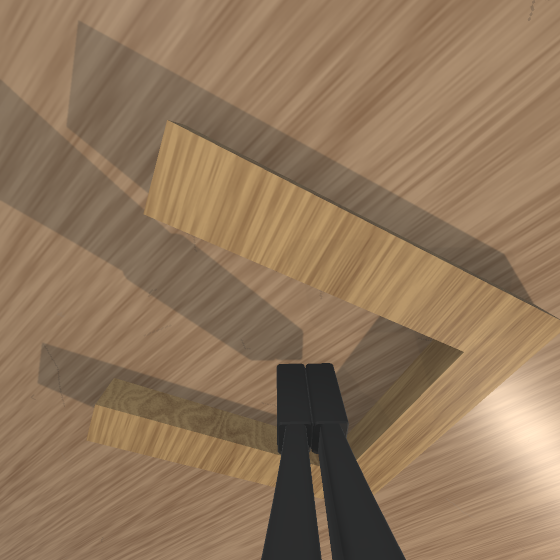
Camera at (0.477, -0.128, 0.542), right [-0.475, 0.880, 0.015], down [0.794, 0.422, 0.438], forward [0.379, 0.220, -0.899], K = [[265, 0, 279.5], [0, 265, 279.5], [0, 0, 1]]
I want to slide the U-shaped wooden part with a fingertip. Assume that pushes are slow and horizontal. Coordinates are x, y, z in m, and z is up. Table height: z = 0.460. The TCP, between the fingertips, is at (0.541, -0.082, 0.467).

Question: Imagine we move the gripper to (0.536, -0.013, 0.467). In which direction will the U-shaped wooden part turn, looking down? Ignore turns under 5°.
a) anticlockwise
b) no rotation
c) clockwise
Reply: b

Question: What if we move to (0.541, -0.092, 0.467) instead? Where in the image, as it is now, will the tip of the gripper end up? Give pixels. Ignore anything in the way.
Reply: (281, 368)
